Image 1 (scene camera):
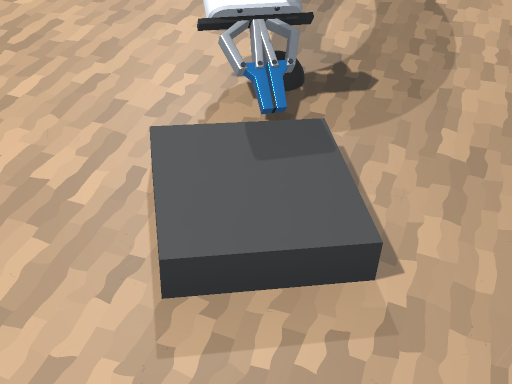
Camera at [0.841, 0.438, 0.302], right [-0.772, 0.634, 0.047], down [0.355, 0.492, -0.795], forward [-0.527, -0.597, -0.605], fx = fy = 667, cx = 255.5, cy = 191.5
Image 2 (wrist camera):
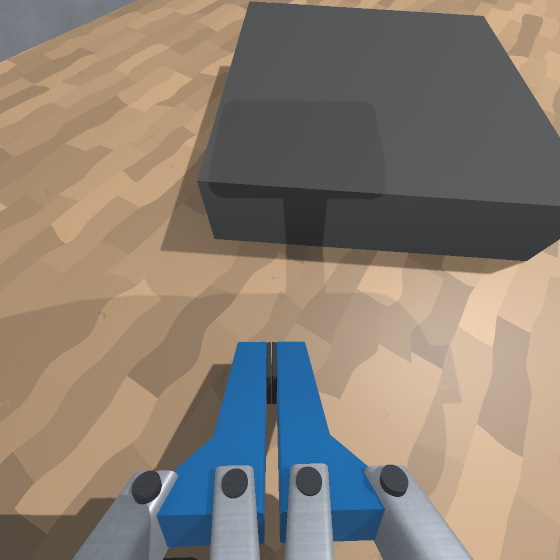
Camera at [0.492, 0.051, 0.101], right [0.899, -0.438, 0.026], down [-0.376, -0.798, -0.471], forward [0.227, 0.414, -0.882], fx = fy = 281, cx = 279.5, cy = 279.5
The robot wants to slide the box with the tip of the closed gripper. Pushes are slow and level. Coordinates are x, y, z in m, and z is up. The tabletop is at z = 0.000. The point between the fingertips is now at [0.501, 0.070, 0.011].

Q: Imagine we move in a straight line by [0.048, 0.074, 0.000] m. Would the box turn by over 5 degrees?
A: Yes
